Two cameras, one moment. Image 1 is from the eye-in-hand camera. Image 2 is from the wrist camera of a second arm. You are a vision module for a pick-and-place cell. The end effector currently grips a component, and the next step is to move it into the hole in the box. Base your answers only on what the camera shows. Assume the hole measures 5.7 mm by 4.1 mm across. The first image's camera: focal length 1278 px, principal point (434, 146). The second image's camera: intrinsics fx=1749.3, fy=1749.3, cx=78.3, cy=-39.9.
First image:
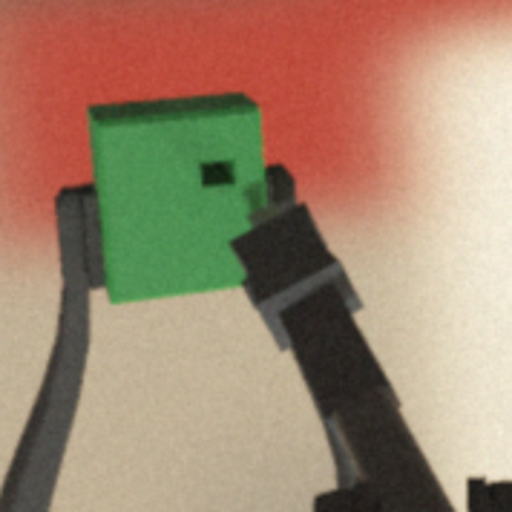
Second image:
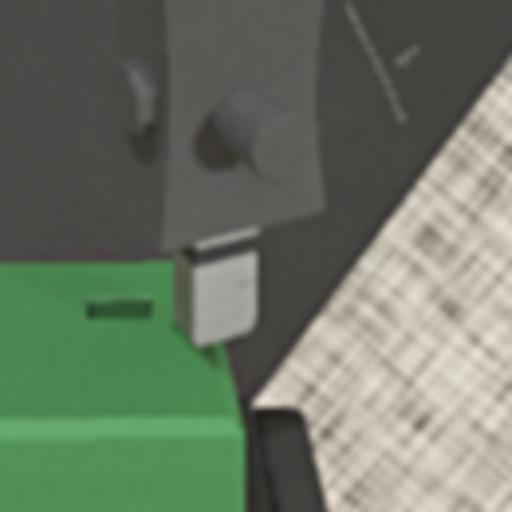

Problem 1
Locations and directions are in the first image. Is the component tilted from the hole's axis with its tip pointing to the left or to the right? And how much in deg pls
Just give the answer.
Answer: 0°
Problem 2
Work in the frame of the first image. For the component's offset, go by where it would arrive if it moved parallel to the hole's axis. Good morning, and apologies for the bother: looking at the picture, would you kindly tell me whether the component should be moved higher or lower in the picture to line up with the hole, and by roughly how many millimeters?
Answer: Higher, by 7.6 mm
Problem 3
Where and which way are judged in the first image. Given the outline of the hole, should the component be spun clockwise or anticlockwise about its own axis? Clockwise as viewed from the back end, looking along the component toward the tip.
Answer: clockwise
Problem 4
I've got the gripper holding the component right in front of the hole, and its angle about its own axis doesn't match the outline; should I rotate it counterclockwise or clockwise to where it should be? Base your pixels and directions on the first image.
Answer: Rotate it 24° clockwise.
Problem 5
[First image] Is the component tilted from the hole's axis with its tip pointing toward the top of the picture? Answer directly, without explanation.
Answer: yes
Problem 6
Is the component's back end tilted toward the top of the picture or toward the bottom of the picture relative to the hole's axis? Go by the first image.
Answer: down
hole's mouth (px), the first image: (218, 173)
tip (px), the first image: (263, 215)
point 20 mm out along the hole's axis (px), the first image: (241, 201)
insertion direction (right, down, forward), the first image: [-0.33, -0.20, 0.92]
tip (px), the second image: (213, 328)
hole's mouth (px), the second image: (121, 307)
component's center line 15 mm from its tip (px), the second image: (216, 160)
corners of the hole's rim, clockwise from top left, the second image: (86, 297), (153, 296), (156, 316), (87, 317)
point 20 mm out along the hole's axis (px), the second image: (120, 76)
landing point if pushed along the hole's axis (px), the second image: (213, 345)
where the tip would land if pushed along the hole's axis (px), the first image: (262, 213)
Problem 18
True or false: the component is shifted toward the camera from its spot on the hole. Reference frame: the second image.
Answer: True
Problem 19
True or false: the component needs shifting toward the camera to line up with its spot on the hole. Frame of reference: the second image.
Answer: False
